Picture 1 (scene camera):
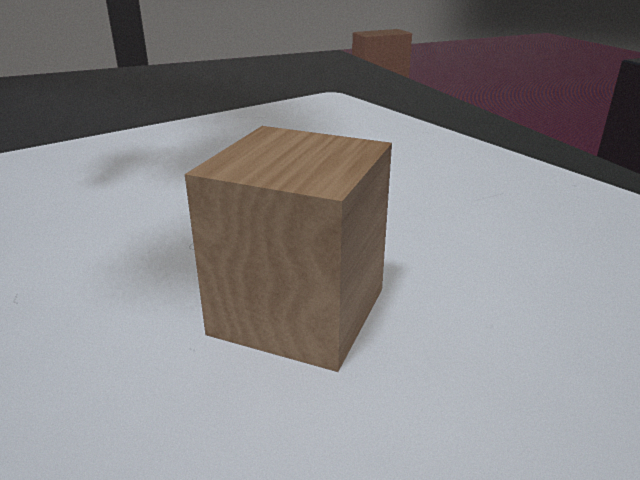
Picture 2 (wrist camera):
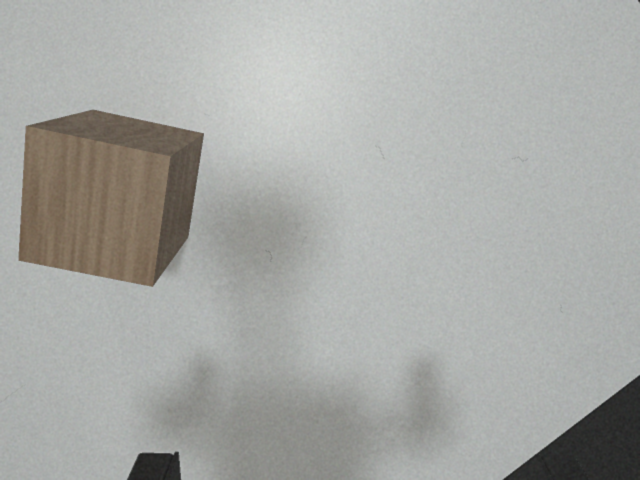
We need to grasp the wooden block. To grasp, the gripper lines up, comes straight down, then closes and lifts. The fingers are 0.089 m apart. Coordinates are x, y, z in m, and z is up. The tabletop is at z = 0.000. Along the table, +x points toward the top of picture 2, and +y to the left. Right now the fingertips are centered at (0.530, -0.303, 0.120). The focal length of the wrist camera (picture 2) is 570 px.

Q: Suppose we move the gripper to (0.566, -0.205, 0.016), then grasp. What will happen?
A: It's held firmly, and lifts cleanly.
